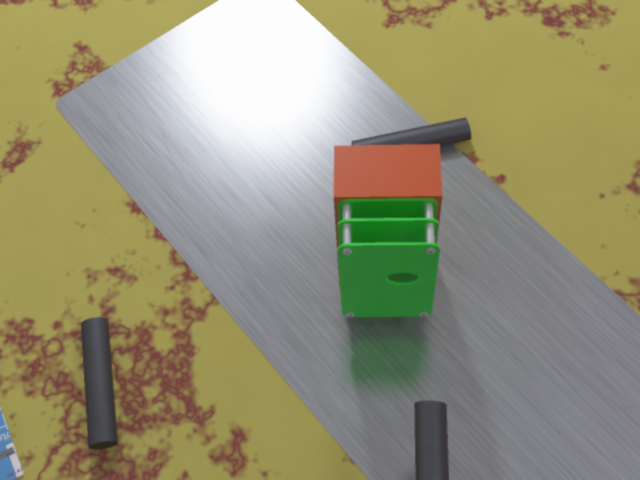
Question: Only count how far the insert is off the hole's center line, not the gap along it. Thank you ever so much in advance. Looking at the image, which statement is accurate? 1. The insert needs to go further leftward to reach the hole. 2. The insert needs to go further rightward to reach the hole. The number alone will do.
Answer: 1
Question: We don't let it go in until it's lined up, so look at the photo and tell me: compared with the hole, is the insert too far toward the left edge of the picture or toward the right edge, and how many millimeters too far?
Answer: Toward the right edge, 13.2 mm
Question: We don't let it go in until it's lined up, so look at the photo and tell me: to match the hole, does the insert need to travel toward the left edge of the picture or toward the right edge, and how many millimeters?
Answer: Toward the left edge, 13.2 mm
